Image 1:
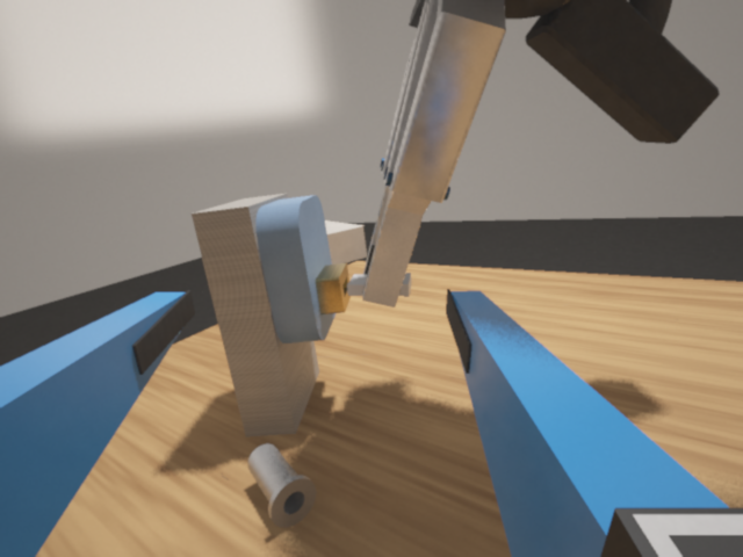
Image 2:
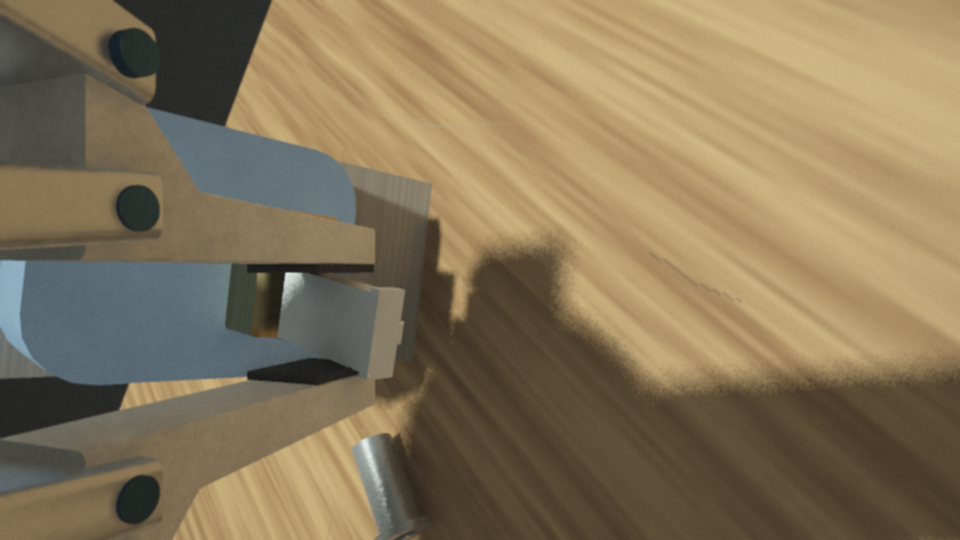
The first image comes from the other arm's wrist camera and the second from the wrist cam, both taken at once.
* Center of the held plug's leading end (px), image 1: (350, 284)
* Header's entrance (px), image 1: (345, 286)
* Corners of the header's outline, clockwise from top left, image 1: (347, 276), (348, 287), (344, 297), (342, 285)
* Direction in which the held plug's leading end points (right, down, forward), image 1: [-0.98, 0.02, 0.17]
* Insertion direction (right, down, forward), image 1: [-0.99, 0.11, 0.10]
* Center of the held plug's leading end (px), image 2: (292, 301)
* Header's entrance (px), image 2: (296, 274)
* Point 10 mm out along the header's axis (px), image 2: (326, 279)
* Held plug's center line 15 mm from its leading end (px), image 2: (344, 319)
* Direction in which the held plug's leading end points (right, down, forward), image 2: [-0.76, -0.17, 0.62]
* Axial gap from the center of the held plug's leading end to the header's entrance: 3.2 mm
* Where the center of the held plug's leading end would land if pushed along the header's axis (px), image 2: (283, 299)
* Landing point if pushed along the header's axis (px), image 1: (343, 285)

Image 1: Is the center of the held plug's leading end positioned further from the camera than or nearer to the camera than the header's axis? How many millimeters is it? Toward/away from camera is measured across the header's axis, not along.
5.2 mm nearer

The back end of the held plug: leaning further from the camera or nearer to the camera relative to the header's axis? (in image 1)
Nearer

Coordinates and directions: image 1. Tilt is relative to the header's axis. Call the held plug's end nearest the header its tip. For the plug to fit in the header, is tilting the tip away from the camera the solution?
No

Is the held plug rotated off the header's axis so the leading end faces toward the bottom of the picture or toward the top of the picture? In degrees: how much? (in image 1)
5.5° up

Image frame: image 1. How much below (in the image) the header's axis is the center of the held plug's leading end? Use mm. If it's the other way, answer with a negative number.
-0.5

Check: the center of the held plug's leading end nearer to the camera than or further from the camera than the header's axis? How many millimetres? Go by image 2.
1.5 mm nearer
